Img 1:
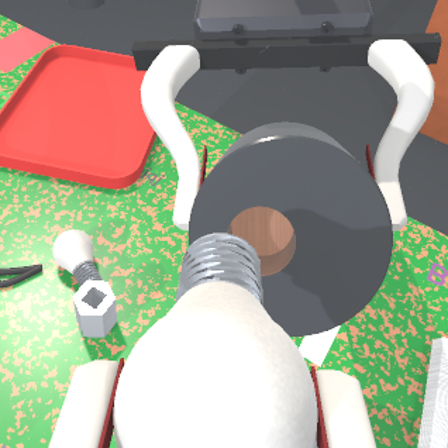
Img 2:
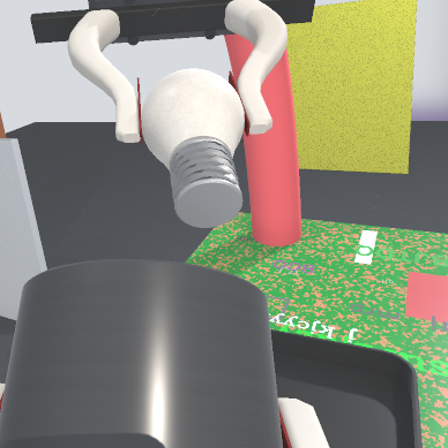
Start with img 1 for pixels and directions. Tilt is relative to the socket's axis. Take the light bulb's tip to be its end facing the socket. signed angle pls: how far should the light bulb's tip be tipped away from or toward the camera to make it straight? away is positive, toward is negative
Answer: +16°

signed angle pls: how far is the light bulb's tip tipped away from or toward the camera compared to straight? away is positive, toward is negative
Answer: -16°

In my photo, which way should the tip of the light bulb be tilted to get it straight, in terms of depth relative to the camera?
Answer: Away from the camera

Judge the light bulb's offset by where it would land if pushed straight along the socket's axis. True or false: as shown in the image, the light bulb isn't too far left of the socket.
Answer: False

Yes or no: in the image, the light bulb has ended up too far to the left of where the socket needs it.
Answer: Yes

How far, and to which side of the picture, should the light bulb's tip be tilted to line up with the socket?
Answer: 7° to the right

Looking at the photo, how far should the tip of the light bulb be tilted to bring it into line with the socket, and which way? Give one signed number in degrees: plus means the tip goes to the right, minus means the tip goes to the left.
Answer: 7°
